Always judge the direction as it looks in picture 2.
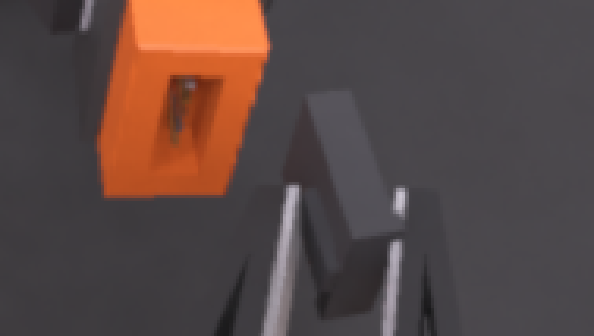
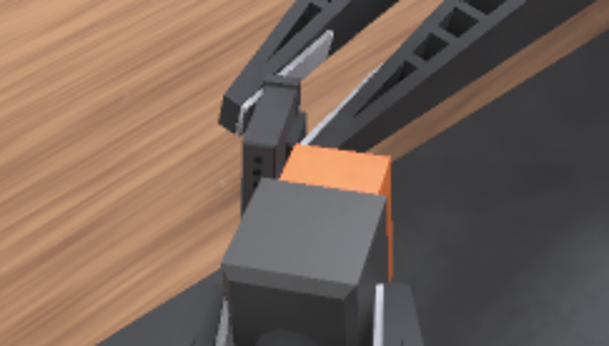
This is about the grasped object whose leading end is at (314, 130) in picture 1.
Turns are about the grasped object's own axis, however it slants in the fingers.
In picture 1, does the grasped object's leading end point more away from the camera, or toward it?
away
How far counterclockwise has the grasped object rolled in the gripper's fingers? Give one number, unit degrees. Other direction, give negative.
16
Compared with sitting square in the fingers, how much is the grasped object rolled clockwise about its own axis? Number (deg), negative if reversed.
-16
